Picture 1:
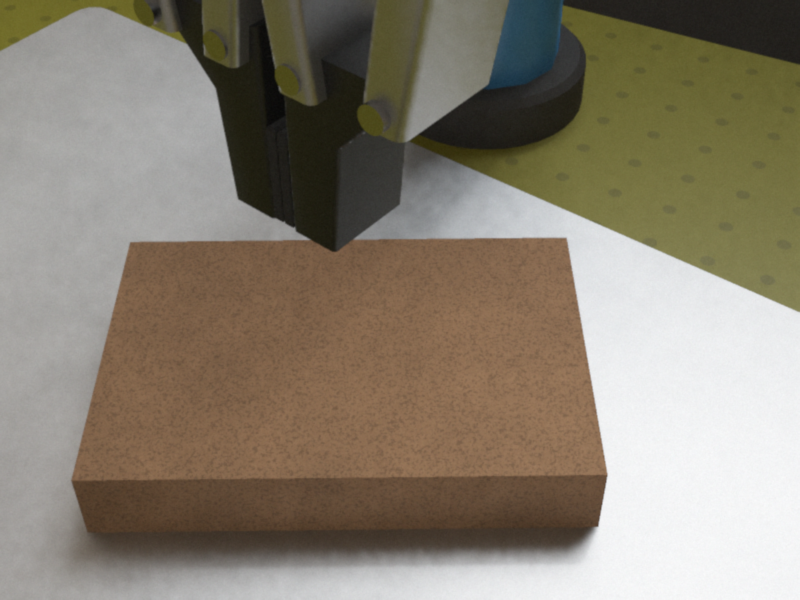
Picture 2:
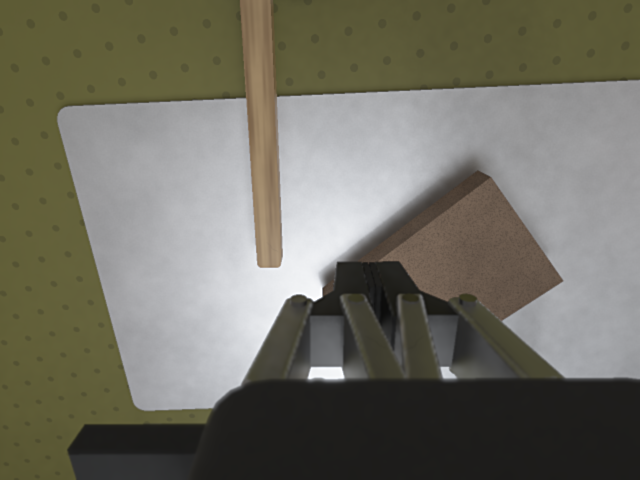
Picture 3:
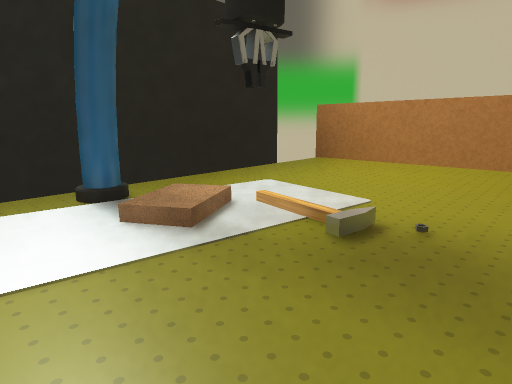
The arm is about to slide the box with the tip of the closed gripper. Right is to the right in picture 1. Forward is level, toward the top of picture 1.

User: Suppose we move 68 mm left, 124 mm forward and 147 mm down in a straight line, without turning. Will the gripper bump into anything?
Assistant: No
